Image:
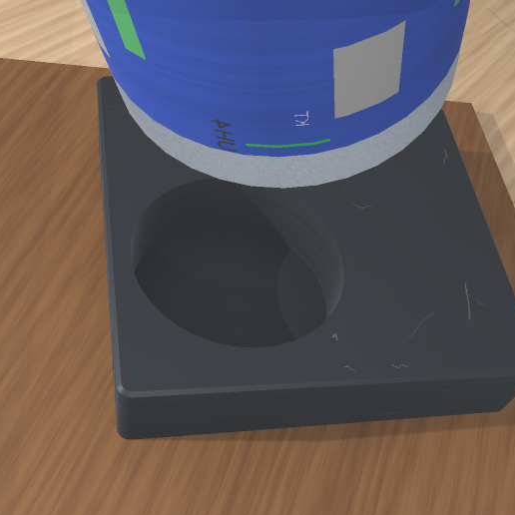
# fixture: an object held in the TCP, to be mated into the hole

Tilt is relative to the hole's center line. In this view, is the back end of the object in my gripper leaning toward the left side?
Yes

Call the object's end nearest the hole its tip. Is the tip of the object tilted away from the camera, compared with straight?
Yes

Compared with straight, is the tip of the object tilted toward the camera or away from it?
The tip is tilted 13° away from the camera.

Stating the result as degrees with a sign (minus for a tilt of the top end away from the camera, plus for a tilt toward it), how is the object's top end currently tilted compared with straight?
+13°

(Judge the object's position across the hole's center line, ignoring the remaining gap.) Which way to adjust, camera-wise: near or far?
Far.

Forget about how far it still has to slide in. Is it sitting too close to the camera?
Yes
